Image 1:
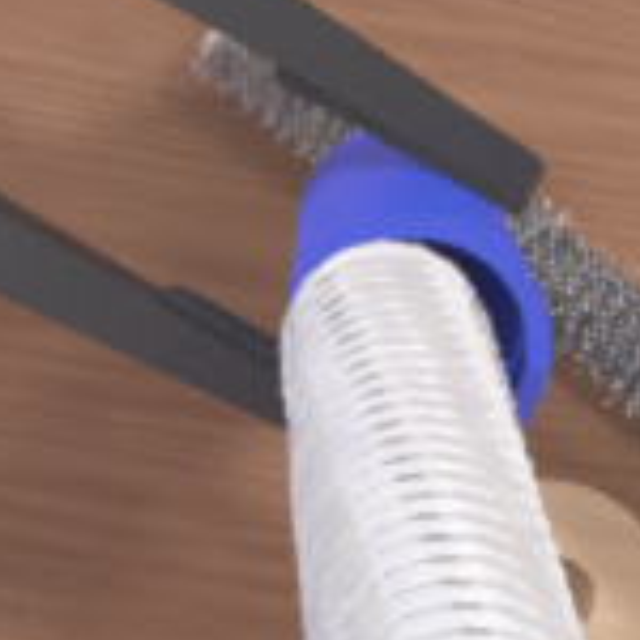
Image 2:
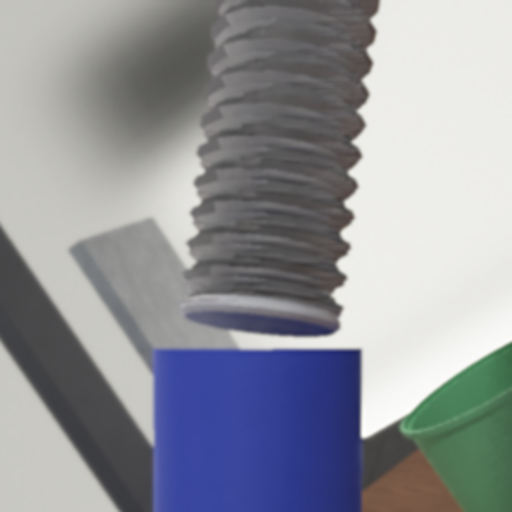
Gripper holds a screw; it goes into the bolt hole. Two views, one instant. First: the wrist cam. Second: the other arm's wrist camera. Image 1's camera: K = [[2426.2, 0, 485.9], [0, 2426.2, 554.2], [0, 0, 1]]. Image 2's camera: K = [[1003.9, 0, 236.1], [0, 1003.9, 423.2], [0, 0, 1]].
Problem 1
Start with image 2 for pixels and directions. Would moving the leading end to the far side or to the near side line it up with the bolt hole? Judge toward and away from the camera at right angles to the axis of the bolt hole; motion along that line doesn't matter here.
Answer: far side
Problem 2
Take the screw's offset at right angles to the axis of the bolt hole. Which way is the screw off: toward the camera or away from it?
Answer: Toward the camera, 3.6 mm.
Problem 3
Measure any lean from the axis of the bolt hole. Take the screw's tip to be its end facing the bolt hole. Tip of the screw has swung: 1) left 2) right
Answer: 1
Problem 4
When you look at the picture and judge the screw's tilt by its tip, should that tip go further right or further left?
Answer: The tip should go further right.
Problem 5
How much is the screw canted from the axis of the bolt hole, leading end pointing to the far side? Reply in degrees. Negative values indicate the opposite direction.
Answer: -6
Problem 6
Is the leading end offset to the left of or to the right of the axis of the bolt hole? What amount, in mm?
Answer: right, 0.3 mm
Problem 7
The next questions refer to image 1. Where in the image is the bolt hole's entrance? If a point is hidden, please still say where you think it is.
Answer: [418, 347]
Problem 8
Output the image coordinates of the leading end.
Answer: [384, 338]
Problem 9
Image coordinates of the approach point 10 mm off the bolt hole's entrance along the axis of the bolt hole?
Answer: [422, 368]
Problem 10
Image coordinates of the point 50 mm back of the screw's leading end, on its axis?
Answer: [426, 558]
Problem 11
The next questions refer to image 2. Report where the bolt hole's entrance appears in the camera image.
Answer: [257, 348]
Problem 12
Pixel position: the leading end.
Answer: [259, 325]
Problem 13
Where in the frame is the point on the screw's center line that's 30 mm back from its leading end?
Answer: [288, 76]
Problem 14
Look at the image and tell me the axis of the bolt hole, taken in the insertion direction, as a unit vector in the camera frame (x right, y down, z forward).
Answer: [0.00, 1.00, 0.07]
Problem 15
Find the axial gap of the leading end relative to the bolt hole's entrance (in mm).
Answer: 2.7 mm
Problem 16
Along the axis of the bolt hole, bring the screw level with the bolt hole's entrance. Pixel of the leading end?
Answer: [259, 348]
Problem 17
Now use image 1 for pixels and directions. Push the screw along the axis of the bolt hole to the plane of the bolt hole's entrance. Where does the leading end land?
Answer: [384, 332]
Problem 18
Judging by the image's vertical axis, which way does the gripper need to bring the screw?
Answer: Down
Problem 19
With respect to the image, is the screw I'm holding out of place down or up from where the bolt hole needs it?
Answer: up
